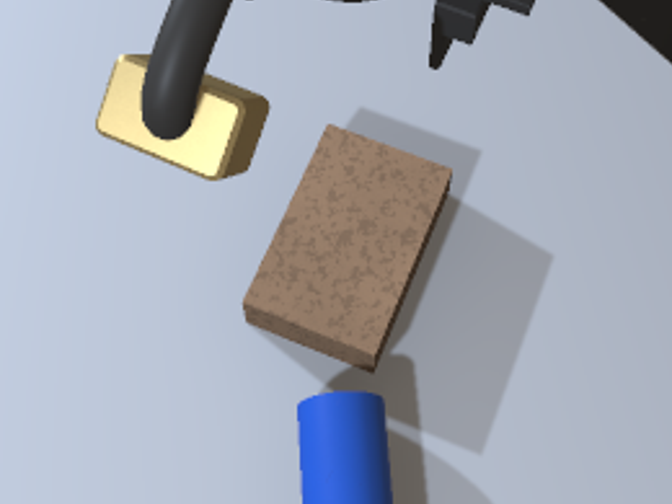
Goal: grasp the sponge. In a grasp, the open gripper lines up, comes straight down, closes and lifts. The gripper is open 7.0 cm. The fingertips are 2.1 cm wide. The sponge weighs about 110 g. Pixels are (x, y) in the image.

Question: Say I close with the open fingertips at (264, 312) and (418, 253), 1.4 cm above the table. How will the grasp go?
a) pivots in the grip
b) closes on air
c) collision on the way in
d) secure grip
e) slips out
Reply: c
